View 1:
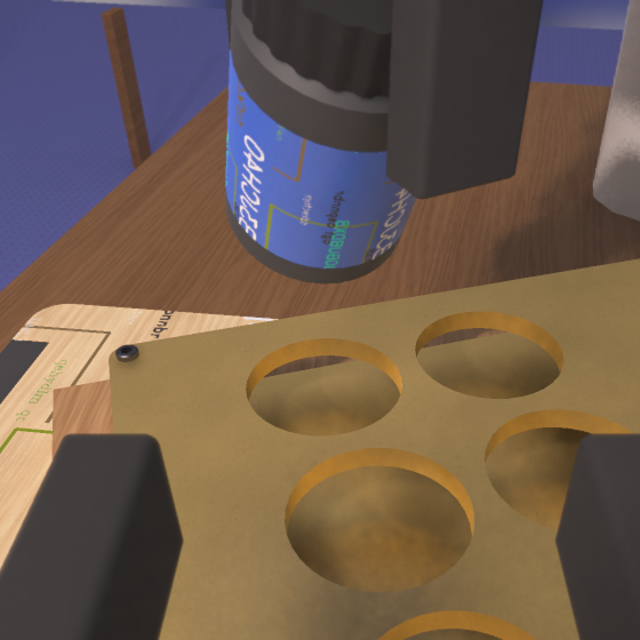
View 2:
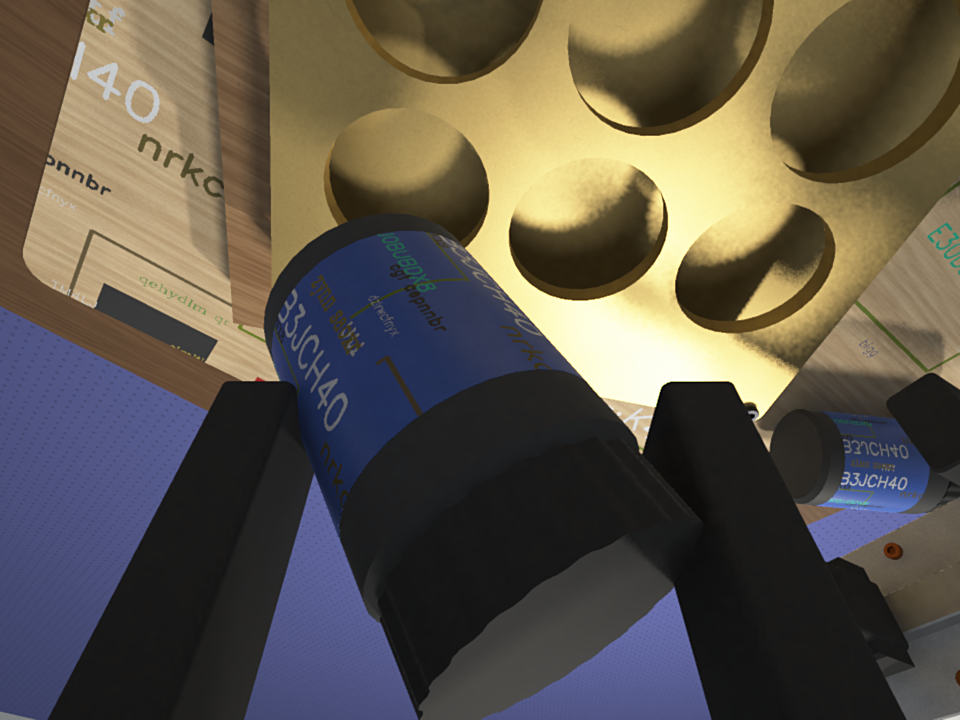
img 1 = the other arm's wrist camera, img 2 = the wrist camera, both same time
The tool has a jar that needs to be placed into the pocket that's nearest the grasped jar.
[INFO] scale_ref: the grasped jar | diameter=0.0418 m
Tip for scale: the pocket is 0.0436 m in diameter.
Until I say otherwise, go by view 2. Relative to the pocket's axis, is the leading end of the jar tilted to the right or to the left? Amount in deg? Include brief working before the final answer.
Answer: Leading end at x=373, y=308
50 mm back along its center line: x=499, y=510
If it were straight, that would be at x=308, y=537
The difference has a component of 178.2 px to the right
At about 7.46 px/mm, that's 178.2 / 7.46 = 23.9 mm
Its rear end leans asin(23.9 / 50) = 29° that way, so its leading end points to the left
Answer: 29° left
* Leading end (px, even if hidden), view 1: x=315, y=211
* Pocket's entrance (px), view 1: x=324, y=383
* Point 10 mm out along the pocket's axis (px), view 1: x=322, y=354
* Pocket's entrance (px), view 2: x=407, y=194
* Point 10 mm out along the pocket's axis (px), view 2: x=402, y=211
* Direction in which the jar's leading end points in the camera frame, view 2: [-0.47, -0.62, 0.63]
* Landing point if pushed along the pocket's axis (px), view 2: x=405, y=194
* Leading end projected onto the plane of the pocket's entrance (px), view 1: x=324, y=382
